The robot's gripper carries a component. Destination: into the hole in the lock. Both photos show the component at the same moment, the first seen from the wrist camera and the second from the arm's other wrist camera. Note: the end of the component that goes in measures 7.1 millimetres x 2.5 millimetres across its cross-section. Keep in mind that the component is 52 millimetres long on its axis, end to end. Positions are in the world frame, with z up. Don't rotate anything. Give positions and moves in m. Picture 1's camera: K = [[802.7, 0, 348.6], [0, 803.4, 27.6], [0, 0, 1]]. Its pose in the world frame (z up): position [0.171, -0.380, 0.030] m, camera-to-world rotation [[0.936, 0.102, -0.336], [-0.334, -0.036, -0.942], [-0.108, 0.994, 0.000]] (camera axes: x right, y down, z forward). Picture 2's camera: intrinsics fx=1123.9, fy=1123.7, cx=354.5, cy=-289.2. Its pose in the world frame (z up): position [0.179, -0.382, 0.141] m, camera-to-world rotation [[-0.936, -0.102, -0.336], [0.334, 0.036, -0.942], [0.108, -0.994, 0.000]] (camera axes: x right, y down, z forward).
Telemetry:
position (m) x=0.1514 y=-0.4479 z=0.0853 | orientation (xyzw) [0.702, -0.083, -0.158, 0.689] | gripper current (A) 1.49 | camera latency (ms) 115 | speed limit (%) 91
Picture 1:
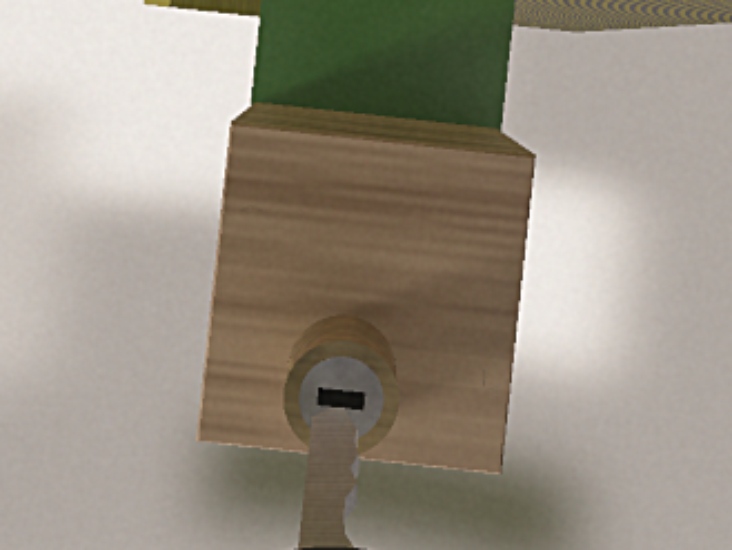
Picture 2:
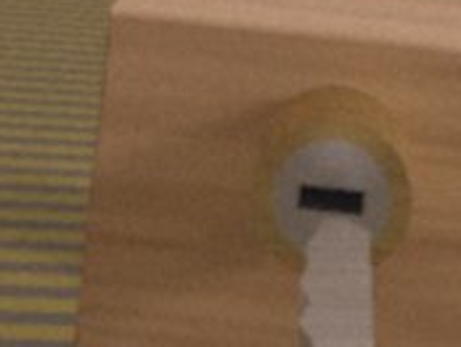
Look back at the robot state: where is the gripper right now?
x=0.1514 y=-0.4479 z=0.0853
